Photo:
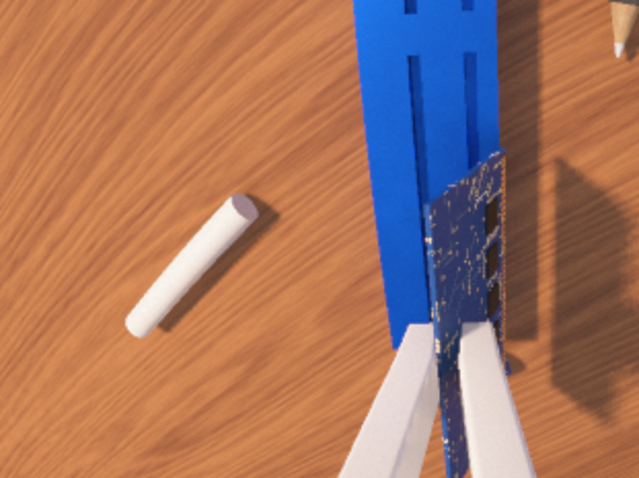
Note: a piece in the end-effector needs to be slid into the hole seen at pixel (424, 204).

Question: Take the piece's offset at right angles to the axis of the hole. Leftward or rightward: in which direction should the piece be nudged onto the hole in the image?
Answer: Leftward
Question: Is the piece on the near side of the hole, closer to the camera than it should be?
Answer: No
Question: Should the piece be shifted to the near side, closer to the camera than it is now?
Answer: Yes
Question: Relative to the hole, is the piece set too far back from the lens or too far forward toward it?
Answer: Too far back from the lens, 25 mm.
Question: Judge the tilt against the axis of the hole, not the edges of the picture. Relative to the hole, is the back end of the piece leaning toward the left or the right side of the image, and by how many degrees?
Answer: Toward the left side, 19.5 degrees
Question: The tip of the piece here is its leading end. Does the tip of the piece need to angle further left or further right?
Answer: Further left
